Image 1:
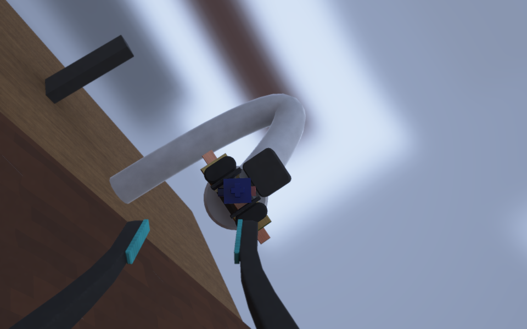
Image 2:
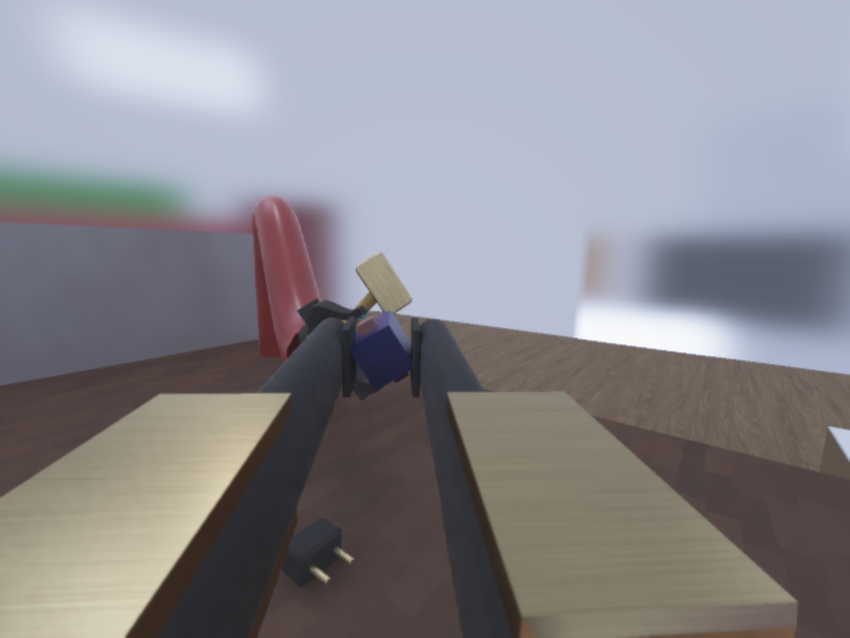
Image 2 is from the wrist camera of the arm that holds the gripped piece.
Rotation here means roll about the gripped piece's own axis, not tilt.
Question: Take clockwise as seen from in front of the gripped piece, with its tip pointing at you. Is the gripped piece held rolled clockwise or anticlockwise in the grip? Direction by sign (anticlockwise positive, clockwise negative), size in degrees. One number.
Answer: -32
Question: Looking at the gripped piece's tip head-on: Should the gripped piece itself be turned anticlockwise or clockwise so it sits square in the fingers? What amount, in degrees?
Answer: 32 deg anticlockwise
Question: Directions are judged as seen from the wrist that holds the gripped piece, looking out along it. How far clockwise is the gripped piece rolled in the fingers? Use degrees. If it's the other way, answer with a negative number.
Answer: -32
